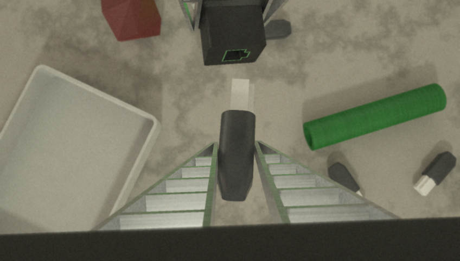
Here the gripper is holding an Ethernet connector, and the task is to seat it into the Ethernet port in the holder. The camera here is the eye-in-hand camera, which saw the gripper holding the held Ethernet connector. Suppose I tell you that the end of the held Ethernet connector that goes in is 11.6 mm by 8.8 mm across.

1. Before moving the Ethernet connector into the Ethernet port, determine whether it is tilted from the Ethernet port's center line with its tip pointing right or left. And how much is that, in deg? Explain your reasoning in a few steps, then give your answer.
Tip at (240, 86)
30 mm back along its center line: (236, 155)
If it were straight, that would be at (249, 160)
The difference has a component of 12.6 px left
At about 2.61 px/mm, that's 12.6 / 2.61 = 4.8 mm
Its rear end leans asin(4.8 / 30) = 9° that way, so its tip points right
So: Right, 9 degrees
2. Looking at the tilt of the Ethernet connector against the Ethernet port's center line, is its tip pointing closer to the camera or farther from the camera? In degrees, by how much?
Farther, 18 degrees
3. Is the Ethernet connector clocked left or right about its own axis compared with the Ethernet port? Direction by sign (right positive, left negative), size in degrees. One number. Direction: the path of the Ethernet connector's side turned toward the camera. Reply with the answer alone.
-9
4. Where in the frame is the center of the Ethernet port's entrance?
(233, 55)
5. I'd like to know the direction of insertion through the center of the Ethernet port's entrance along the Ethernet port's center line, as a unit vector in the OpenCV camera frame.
[-0.12, -0.98, 0.14]
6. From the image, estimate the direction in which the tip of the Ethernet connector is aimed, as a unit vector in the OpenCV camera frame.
[0.06, -0.91, 0.42]
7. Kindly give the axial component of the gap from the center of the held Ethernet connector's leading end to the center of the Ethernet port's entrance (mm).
13.3 mm
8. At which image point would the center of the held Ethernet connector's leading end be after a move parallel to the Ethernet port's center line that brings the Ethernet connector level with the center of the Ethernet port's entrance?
(236, 54)
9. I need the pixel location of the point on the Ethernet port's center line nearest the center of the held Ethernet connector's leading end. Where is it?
(237, 87)
